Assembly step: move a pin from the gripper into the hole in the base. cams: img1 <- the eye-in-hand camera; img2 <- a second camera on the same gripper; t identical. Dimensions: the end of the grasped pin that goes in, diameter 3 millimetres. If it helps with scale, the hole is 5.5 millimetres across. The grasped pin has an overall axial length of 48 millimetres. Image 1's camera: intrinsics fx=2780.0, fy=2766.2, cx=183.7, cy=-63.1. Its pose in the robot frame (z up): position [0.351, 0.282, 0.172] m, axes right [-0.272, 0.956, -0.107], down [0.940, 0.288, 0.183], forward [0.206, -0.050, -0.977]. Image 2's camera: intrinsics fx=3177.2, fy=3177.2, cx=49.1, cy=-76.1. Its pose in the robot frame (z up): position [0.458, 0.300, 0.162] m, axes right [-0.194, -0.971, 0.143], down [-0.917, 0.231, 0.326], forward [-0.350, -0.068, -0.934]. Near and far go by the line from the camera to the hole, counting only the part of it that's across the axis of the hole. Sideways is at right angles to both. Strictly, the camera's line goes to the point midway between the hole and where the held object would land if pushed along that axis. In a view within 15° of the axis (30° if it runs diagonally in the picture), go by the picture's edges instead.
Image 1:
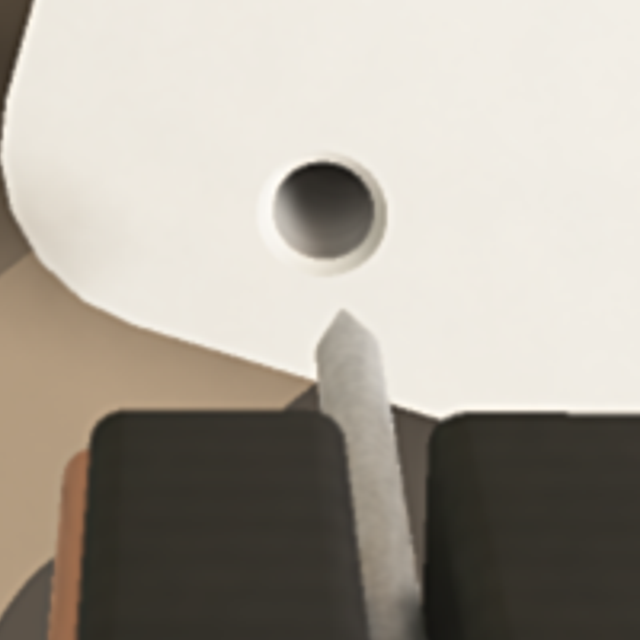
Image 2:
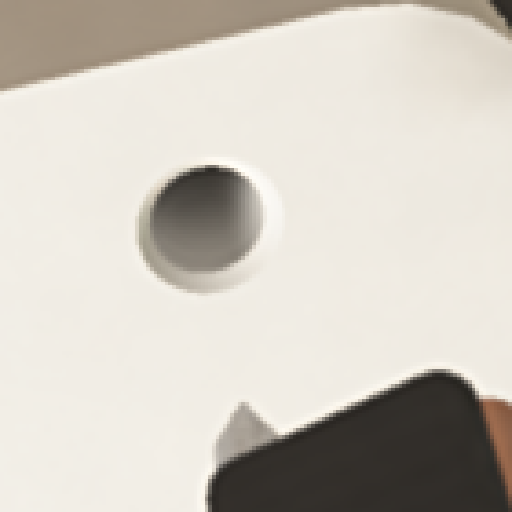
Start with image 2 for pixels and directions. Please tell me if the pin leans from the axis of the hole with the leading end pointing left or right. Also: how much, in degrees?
Right, 7 degrees
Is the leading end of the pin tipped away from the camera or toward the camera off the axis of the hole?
Away
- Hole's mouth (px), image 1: [322, 214]
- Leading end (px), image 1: [342, 313]
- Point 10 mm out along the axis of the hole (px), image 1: [310, 271]
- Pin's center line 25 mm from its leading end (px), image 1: [378, 584]
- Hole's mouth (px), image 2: [210, 225]
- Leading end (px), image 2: [242, 407]
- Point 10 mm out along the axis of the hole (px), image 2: [254, 322]
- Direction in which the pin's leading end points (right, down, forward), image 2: [0.00, -0.29, 0.96]
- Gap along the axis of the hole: 16.0 mm
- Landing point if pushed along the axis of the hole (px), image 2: [173, 243]
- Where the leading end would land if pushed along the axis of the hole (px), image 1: [358, 217]
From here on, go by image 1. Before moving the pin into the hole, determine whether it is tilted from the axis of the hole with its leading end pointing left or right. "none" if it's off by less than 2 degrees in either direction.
Left
